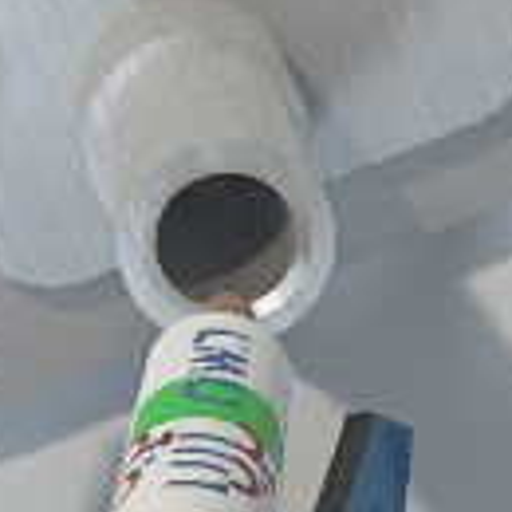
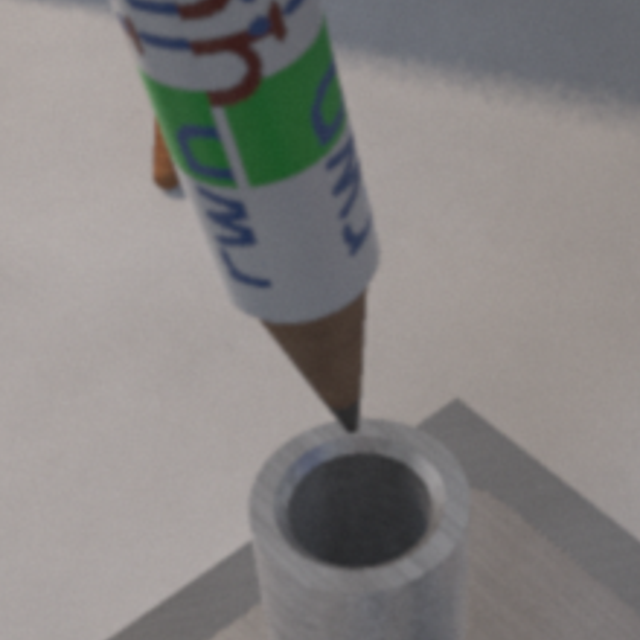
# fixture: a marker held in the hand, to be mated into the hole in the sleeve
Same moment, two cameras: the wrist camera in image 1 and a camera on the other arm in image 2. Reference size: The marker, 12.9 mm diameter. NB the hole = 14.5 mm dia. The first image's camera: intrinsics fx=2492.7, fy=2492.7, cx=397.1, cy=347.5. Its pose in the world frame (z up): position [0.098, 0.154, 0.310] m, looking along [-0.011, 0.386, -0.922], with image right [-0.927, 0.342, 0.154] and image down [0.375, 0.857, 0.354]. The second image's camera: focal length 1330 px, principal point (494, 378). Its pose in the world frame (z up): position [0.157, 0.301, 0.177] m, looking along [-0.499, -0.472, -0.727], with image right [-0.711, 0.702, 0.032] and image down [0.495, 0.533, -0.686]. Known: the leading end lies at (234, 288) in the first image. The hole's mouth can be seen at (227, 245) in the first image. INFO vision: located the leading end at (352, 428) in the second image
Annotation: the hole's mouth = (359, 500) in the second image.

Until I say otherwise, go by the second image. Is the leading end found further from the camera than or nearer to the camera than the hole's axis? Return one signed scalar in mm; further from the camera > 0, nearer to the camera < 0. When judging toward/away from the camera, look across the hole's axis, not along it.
-0.6
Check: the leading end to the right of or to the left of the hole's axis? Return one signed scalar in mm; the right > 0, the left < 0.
-0.2
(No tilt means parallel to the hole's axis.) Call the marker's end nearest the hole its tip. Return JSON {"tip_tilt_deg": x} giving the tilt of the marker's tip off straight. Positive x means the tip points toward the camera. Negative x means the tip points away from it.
{"tip_tilt_deg": -4}
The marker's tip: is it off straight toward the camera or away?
Away, by 4°.
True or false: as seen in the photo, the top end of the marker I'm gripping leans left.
True
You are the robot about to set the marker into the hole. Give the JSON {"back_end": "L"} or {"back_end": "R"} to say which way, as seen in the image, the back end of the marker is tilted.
{"back_end": "L"}
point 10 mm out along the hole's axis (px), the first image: (237, 277)
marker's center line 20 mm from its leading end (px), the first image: (220, 368)
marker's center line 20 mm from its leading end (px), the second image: (306, 282)
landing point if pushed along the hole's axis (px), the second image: (357, 505)
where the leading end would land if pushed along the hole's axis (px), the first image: (223, 250)
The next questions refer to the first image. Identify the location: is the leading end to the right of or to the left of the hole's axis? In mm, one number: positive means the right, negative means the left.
-0.5
